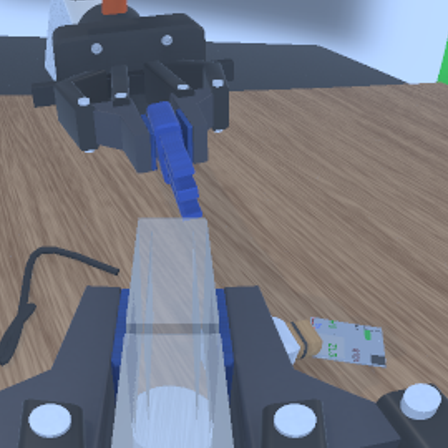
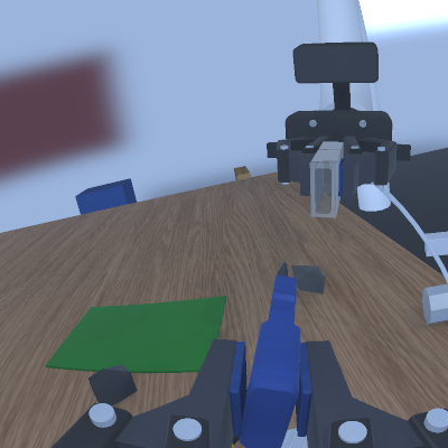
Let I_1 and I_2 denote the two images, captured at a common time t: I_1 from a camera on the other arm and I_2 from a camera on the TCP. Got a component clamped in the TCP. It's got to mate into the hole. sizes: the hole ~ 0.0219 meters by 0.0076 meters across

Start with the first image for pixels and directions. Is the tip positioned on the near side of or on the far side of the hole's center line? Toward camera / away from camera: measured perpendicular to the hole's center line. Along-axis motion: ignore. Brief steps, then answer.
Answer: The first image: tip at (188, 195), hole at (172, 276)
The second image: tip at (281, 301), hole at (323, 191)
Let g be the gap along the axis, d the offset away from the first image's camera, and s the offset to the right in the first image
s ≈ 4.3 mm
In the first image it looks 24.9 mm out along the axis: 0.61 g - 0.8 d + 0.03 s = 24.9
In the second image it looks 36.9 mm out along the axis: 0.36 g + 0.89 d + 0.28 s = 36.9
Solving: g = 60.9 mm, d = 15.5 mm
Answer: far side
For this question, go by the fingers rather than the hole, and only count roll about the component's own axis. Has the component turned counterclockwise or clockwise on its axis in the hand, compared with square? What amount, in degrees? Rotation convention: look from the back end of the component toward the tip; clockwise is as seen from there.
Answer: clockwise, 7°
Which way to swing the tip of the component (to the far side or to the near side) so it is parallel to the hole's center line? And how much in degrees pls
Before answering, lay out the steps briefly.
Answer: Tip at (188, 195)
30 mm back along its center line: (171, 151)
If it were straight, that would be at (186, 156)
The difference has a component of 7.1 px to the near side
At about 2.53 px/mm, that's 7.1 / 2.53 = 2.8 mm
Its back end leans asin(2.8 / 30) = 5° that way, so its tip points to the far side
Answer: near side, 5°
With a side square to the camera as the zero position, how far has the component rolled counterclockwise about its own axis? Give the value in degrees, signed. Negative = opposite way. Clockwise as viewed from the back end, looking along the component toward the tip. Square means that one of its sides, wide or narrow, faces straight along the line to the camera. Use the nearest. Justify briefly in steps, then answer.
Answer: Across its tip, its midline runs from (178, 198) to (198, 193)
Square to the camera, that would run from (178, 199) to (198, 191)
So it's rolled about 8° counterclockwise
Answer: 8
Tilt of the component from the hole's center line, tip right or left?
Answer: right
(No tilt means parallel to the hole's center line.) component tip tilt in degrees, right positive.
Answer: 10
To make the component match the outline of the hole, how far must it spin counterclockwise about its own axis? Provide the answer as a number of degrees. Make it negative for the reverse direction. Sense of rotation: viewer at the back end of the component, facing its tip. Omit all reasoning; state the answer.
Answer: 10
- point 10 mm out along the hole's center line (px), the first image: (172, 246)
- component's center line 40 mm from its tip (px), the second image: (269, 397)
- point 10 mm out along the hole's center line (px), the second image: (320, 199)
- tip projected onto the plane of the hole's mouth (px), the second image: (312, 221)
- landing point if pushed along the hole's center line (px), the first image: (197, 333)
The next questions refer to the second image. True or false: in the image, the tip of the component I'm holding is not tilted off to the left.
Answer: False
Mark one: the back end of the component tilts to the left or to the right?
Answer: right
